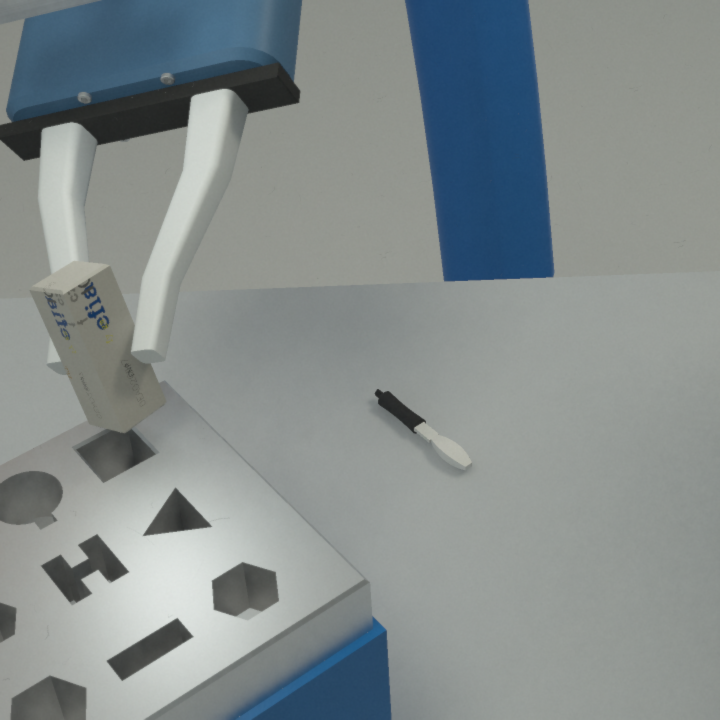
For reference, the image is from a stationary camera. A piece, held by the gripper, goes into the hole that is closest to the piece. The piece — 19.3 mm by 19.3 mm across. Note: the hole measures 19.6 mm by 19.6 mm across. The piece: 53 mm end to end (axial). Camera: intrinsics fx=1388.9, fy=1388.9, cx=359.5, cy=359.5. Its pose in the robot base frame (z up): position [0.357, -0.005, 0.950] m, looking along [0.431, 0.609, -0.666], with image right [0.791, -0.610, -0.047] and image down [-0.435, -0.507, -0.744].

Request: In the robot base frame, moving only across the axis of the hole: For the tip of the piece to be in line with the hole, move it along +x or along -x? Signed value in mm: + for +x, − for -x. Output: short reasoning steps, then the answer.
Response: Move right ≈ -6.8 mm, along [0.93, -0.37, 0.00]
Move to the far side ≈ -2.8 mm, along [0.37, 0.93, 0.00]
x: -6.8 × 0.93 + -2.8 × 0.37 = -7.4 mm
So: -7.4
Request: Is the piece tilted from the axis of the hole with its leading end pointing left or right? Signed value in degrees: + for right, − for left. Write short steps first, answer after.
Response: Leading end at (129, 415)
50 mm back along its center line: (71, 283)
If it were straight, that would be at (103, 298)
The difference has a component of 27.4 px left
At about 3.26 px/mm, that's 27.4 / 3.26 = 8.4 mm
Its back end leans asin(8.4 / 50) = 10° that way, so its leading end points right
So: 10
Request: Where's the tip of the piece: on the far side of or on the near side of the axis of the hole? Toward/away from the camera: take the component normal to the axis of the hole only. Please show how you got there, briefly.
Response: Leading end at (129, 415), hole at (115, 449)
Gap along the axis ≈ 11.3 mm
Pushed straight in, it lands at (134, 439)
Its miss has a component of 5.8 px to the far side
Scale that way ≈ 2.06 px/mm
Offset = 5.8 / 2.06 = 2.8 mm
So: far side
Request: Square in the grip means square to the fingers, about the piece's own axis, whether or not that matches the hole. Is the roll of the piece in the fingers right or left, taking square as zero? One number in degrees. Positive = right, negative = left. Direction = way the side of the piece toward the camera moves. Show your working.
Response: Across its leading end, its midline runs from (109, 429) to (148, 401)
Square in the fingers, that would run from (117, 429) to (139, 401)
So it's rolled about 25° left
So: -25
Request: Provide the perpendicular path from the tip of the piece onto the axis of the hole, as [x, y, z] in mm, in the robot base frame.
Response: [-7.4, -0.1, 0.0]
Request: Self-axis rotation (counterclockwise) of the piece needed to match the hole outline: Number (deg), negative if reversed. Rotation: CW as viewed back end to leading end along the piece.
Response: -13
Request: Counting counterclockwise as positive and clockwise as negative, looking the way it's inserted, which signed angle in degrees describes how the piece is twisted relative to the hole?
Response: 13°
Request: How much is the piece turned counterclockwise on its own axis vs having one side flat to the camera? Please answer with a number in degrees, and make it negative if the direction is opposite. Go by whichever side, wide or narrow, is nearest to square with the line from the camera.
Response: 29
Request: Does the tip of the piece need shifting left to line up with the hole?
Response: yes
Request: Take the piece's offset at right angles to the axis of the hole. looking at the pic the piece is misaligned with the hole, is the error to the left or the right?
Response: to the right
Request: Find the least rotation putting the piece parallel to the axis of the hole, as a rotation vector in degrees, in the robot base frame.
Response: [21, 2, 0]
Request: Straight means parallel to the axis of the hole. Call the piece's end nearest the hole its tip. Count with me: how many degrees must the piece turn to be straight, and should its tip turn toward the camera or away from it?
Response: 18 degrees, away from the camera.
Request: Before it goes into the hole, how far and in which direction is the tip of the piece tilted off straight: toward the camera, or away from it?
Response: 18° toward the camera
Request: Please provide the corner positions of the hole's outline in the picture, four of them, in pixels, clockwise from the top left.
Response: (75, 447), (125, 420), (155, 452), (104, 480)
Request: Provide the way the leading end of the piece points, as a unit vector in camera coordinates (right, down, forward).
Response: [0.29, 0.86, 0.43]
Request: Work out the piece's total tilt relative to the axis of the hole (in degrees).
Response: 21
